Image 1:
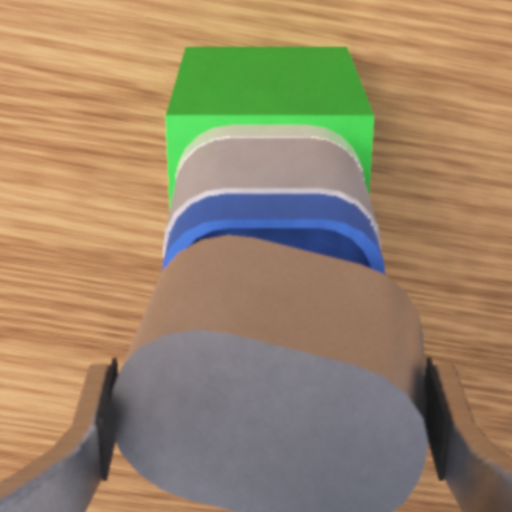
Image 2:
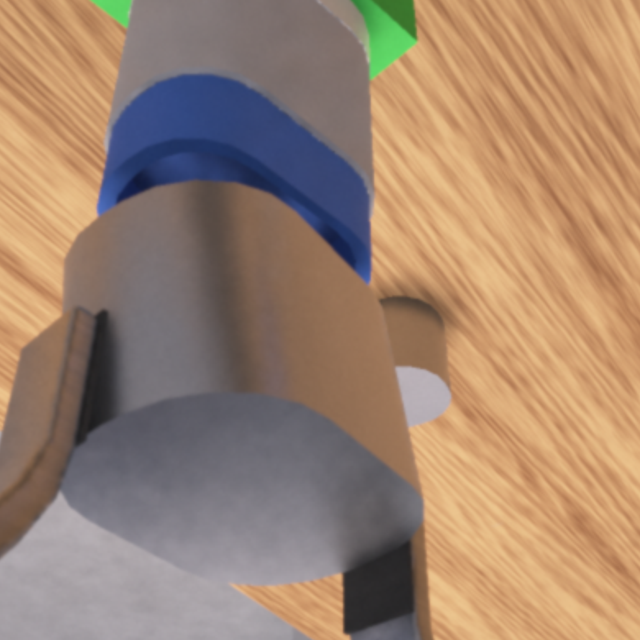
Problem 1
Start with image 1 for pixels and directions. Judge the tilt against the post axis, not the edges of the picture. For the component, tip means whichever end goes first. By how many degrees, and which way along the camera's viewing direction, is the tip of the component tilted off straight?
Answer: 3° toward the camera

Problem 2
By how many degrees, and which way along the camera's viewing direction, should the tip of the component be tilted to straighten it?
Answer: 3° away from the camera

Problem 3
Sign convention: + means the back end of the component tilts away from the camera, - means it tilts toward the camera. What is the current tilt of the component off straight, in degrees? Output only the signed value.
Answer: +3

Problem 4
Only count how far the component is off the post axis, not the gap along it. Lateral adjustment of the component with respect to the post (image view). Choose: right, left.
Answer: Left

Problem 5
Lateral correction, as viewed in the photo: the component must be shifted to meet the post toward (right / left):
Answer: Left

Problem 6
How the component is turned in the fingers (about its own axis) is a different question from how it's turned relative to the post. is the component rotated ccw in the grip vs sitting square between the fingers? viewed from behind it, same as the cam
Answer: no

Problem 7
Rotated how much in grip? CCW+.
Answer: -12°

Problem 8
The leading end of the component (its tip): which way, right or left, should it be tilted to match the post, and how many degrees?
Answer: Left, 7°

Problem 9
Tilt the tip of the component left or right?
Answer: Left

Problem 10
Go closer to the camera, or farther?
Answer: Closer.

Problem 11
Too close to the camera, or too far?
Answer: Too far.

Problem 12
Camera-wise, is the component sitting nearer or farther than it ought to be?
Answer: farther

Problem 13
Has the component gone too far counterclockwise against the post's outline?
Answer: No
